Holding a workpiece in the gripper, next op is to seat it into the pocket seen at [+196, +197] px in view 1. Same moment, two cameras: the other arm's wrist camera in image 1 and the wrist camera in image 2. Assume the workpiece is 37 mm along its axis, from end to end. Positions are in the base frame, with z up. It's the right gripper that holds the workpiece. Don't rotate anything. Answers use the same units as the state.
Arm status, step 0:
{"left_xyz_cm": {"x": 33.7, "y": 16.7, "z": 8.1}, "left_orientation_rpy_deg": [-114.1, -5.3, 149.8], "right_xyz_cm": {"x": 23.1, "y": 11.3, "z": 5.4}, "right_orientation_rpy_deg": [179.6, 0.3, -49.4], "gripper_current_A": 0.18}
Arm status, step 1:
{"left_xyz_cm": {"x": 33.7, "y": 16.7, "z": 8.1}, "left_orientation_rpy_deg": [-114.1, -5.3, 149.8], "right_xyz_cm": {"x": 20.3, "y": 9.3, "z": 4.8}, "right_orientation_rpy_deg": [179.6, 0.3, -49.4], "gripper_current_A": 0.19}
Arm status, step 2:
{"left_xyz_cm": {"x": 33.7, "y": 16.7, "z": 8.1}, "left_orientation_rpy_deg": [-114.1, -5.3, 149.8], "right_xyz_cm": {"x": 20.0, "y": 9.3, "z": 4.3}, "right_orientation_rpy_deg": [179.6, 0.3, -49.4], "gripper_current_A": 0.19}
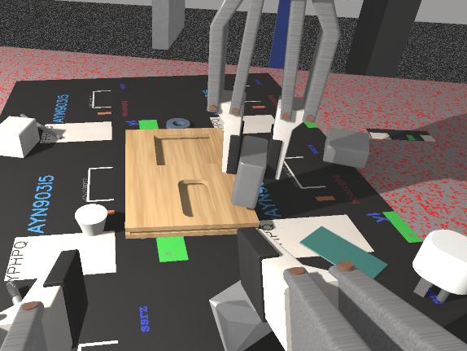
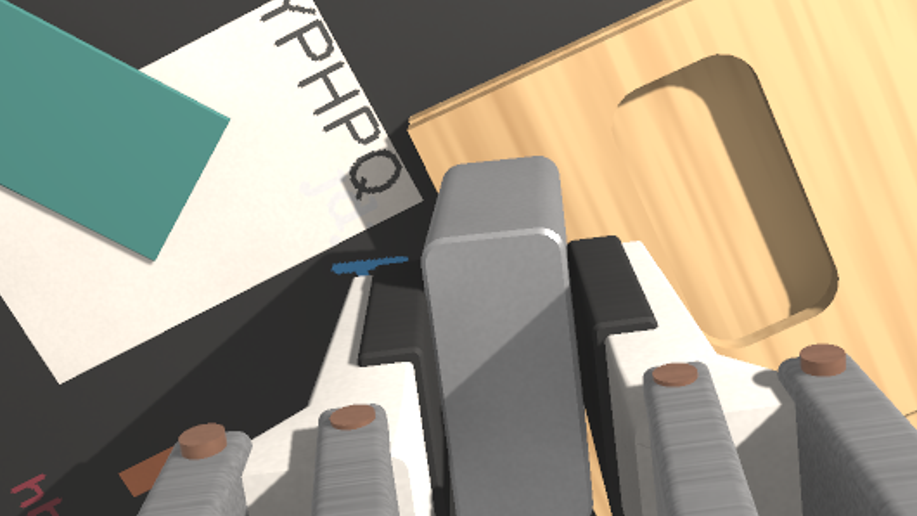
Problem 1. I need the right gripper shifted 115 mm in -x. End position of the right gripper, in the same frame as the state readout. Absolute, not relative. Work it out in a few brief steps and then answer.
Now at {"x": 20.0, "y": 9.3, "z": 4.3}
Move by {"x": -11.5, "y": 0.0, "z": 0.0}
x: 20.0 - 11.5 = 8.5
y: 9.3 + 0.0 = 9.3
z: 4.3 + 0.0 = 4.3
Answer: {"x": 8.5, "y": 9.3, "z": 4.3}
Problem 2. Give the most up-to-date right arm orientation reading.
[179.6, 0.3, -49.4]
